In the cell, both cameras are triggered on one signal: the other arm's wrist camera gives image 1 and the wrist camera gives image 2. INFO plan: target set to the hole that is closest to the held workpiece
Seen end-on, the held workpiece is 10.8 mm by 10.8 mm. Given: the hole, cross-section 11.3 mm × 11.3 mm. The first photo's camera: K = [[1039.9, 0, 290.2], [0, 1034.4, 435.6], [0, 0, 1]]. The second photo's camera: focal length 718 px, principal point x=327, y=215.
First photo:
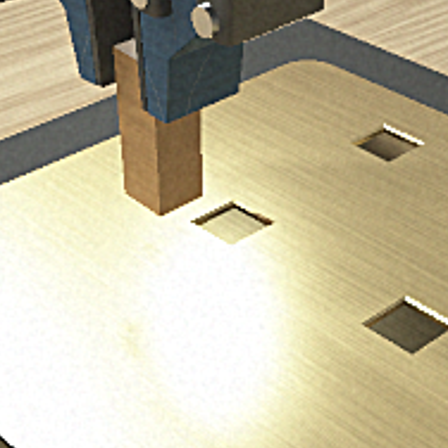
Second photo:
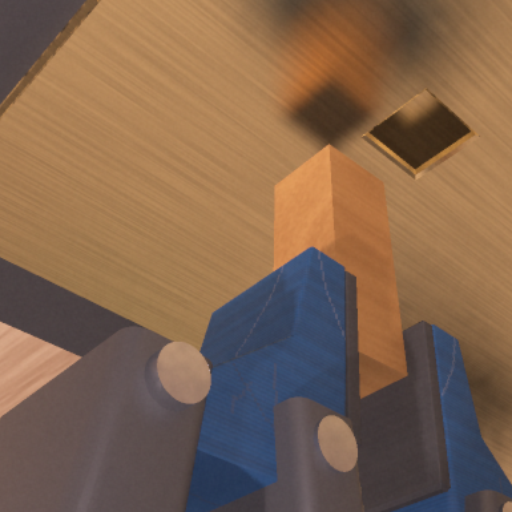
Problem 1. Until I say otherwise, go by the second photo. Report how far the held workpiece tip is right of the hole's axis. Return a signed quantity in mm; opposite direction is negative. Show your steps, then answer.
Leading end at x=329, y=184, hole at x=420, y=136
Gap along the axis ≈ 7.5 mm
Pushed straight in, it lands at x=329, y=148
Its miss has a component of 91.8 px left
Scale that way ≈ 6.86 px/mm
Offset = 91.8 / 6.86 = 13.4 mm
Final answer: -13.4
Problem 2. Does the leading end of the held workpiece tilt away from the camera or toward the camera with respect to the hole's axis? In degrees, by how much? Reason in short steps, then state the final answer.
Leading end at x=329, y=184
10 mm back along its center line: x=332, y=239
If it were straight, that would be at x=329, y=237
The difference has a component of 2.2 px away from the camera
At about 5.12 px/mm, that's 2.2 / 5.12 = 0.4 mm
Its rear end leans asin(0.4 / 10) = 2° that way, so its leading end points toward the camera
Final answer: toward, 2°
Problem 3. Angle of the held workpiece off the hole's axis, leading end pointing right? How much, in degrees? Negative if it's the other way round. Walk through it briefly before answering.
Leading end at x=329, y=184
10 mm back along its center line: x=332, y=239
If it were straight, that would be at x=329, y=237
The difference has a component of 2.9 px right
At about 7.63 px/mm, that's 2.9 / 7.63 = 0.4 mm
Its rear end leans asin(0.4 / 10) = 2° that way, so its leading end points left
Final answer: -2
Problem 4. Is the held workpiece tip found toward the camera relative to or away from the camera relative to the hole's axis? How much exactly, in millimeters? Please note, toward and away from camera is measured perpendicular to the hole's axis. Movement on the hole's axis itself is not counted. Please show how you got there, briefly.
The second photo: leading end at x=329, y=184, hole at x=420, y=136
The first photo: leading end at x=163, y=195, hole at x=232, y=221
Let g be the gap along the axis, d the offset away from the second photo's camera, and s the offset to the right in the second photo
s ≈ -13.4 mm
In the second photo it looks 4.7 mm out along the axis: 0.65 g + 0.75 d + 0.07 s = 4.7
In the first photo it looks 5.6 mm out along the axis: 0.84 g - 0.54 d + 0.01 s = 5.6
Solving: g = 7.5 mm, d = 1.0 mm
Final answer: away, 1.0 mm
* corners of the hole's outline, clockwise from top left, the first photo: x=193, y=221, x=234, y=201, x=272, y=222, x=230, y=244
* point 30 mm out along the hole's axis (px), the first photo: x=227, y=81
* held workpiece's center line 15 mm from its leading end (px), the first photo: x=160, y=126
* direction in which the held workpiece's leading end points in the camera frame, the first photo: [-0.05, 0.69, 0.72]
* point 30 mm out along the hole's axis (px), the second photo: x=442, y=304
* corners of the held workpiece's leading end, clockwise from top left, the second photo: x=274, y=185, x=329, y=144, x=383, y=182, x=329, y=219
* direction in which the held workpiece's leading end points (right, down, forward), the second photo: [-0.04, -0.75, 0.66]
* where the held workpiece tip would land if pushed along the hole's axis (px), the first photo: x=166, y=227
